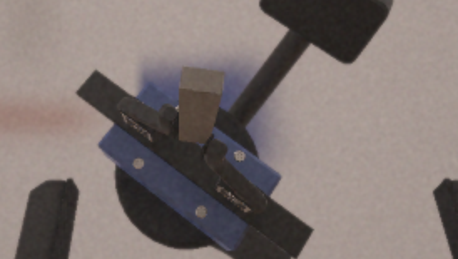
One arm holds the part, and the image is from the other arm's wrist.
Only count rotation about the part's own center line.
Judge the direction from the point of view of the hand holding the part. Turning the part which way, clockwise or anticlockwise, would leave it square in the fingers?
anticlockwise
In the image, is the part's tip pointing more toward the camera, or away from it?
toward
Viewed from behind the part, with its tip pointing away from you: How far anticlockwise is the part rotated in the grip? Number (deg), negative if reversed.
-28
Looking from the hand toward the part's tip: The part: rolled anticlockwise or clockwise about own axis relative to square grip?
clockwise
